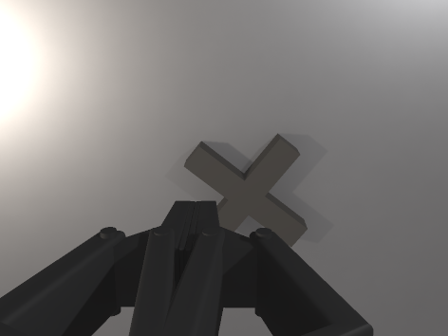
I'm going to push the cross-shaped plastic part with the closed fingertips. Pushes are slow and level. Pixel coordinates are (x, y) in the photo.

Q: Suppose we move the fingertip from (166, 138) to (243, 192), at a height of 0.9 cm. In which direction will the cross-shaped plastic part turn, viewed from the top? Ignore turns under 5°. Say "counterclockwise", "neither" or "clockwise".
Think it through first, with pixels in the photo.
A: In the photo, it goes mostly right.
The center of mass is at (246, 193).
The push's line passes through the center of mass.
Pushing right, through the center of mass, slides it with almost no turn.
Answer: neither
